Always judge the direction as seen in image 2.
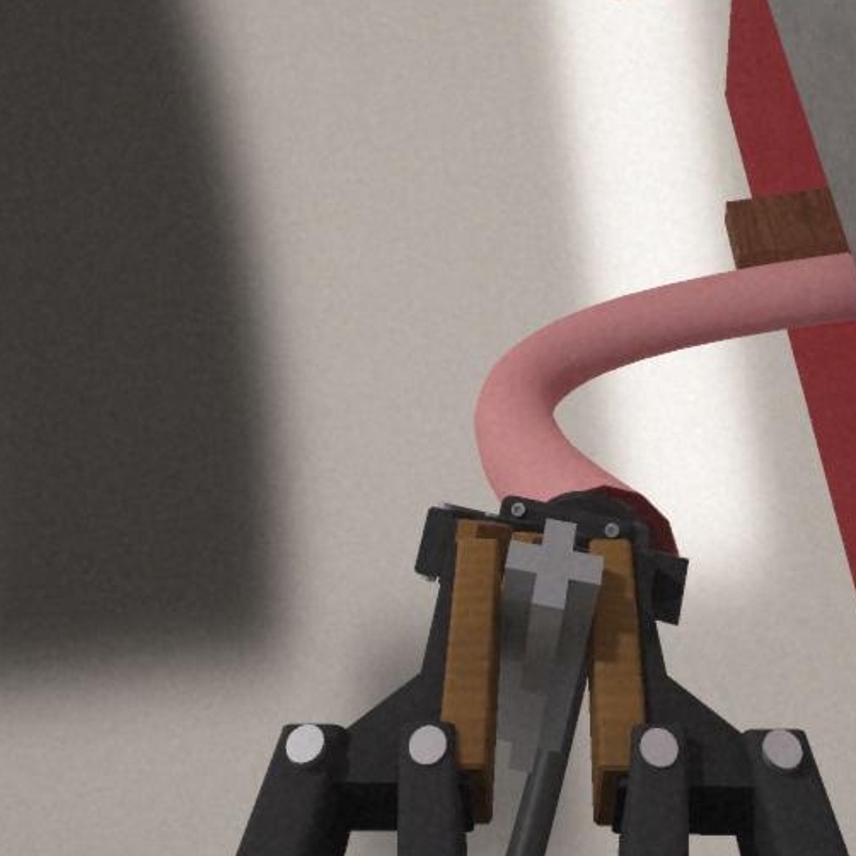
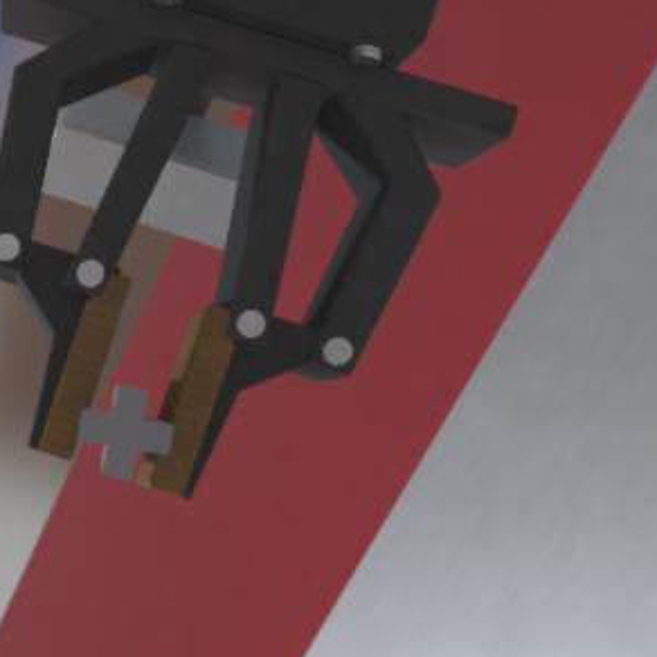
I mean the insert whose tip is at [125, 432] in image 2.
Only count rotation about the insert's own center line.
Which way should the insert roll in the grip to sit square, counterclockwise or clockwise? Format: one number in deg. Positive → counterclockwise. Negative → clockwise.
-8

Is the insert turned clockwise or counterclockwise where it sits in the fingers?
Counterclockwise

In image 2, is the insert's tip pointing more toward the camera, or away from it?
Toward
